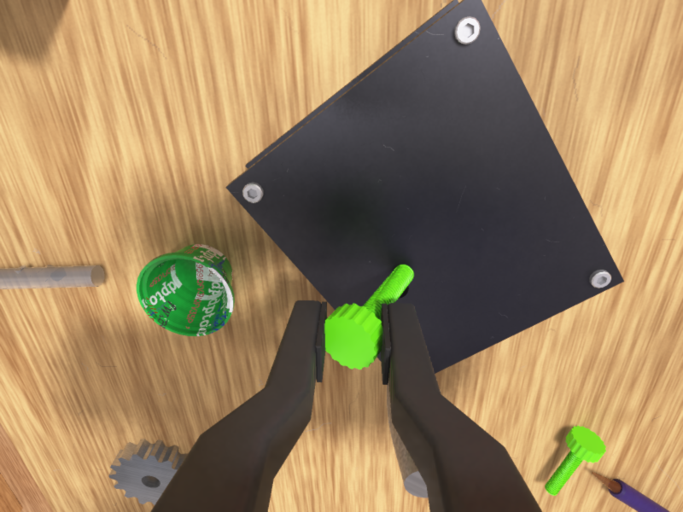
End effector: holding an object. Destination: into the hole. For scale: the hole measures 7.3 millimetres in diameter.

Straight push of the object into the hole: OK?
No. Tilt the object's back end 25° right and 6° farther from the camera, pivoting on its tip. Shift the object 3.1 mm left and 5.9 mm farther from the camera. Then guide it straight in.
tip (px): (404,273)
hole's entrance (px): (396,288)
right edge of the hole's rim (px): (408,287)
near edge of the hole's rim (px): (395,278)
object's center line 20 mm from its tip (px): (377,306)
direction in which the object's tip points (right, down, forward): [0.48, -0.41, 0.78]
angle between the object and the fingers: 26°
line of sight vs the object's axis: 34°
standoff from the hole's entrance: 1.3 mm
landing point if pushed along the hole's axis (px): (404,270)
